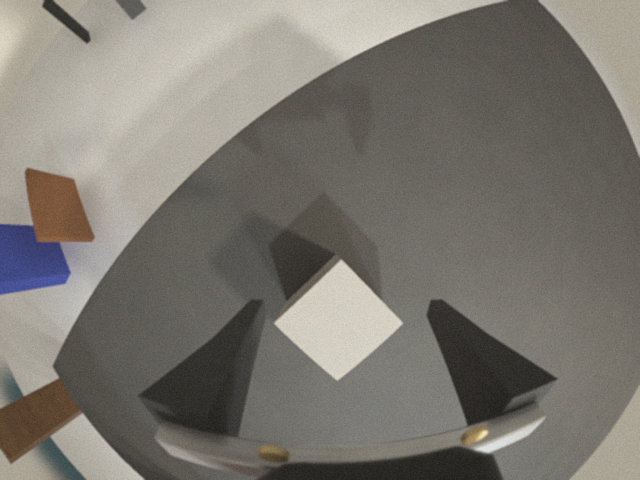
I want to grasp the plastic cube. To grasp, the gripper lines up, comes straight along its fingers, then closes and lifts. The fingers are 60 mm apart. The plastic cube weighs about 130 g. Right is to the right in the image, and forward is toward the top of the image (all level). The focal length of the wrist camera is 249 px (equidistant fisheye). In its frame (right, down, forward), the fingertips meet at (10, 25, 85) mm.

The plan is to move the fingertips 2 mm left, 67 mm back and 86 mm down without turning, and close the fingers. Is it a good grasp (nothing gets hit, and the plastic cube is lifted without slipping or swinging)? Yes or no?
No
